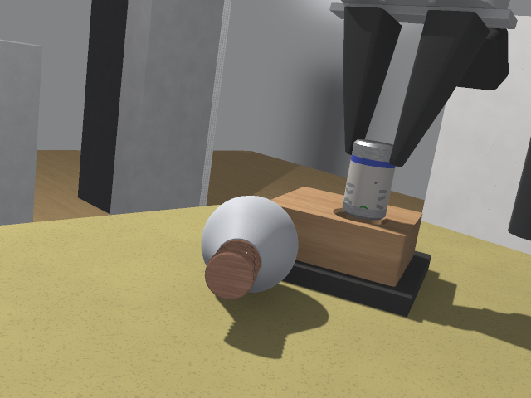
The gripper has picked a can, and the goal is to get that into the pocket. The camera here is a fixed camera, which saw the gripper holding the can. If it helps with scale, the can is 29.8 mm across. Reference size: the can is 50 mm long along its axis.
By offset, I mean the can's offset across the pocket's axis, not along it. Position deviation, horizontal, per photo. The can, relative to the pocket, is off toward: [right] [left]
Right

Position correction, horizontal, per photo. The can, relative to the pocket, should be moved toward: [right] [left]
Left

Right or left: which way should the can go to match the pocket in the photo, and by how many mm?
Left, 1 mm
